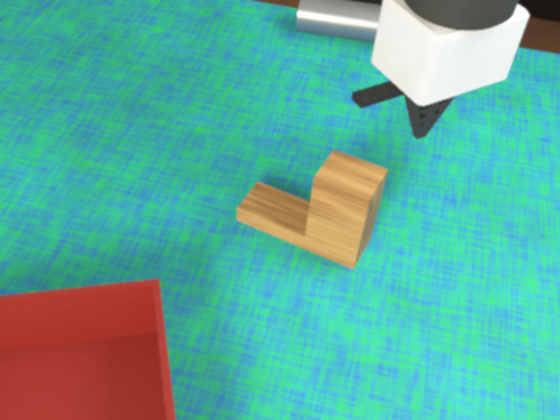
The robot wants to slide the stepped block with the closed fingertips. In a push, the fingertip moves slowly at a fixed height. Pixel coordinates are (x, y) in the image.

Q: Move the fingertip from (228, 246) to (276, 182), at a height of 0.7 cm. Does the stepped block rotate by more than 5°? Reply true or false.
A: true
